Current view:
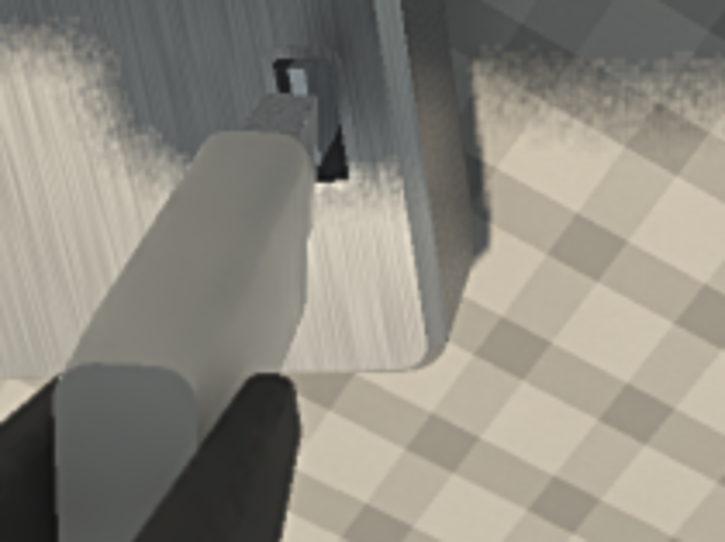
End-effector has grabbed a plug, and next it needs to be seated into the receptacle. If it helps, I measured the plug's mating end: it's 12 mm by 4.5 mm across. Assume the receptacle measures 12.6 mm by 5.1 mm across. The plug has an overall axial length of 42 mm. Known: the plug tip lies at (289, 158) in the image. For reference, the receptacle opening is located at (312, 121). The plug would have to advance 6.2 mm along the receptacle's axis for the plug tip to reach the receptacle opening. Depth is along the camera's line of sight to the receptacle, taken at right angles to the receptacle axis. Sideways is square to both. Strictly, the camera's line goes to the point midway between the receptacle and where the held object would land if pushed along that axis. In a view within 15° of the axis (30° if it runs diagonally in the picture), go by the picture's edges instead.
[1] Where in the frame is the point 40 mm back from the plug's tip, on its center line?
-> (140, 456)

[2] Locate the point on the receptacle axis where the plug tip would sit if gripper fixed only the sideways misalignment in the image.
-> (290, 158)

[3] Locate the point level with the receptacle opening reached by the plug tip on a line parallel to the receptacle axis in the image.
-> (311, 121)

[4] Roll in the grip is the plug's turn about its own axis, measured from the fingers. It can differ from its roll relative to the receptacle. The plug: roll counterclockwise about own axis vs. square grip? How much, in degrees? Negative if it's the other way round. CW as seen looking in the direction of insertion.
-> -6.3

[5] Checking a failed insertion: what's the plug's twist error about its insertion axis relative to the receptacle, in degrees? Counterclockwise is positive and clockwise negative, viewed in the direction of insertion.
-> -8.4°

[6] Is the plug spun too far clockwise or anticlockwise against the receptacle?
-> clockwise

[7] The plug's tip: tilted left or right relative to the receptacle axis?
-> Left

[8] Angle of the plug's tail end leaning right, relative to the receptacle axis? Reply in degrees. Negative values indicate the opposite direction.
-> 1.6

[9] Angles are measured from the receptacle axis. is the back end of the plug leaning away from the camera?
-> no

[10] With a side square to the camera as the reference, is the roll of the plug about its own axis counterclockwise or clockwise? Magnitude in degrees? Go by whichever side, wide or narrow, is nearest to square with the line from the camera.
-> Counterclockwise, 22.8 deg

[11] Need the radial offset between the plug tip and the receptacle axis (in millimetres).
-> 0.1 mm

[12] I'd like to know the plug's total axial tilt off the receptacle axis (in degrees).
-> 8.2 deg
